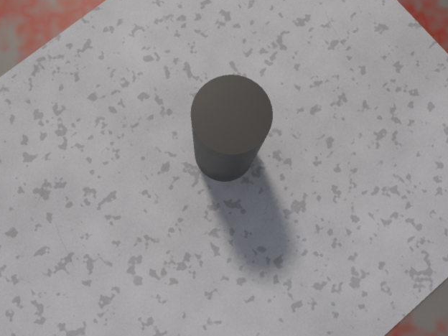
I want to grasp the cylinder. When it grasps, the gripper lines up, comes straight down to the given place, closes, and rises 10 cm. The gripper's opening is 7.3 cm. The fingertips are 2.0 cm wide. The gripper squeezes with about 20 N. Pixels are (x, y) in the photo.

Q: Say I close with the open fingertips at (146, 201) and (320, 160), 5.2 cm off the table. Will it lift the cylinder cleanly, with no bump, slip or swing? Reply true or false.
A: false
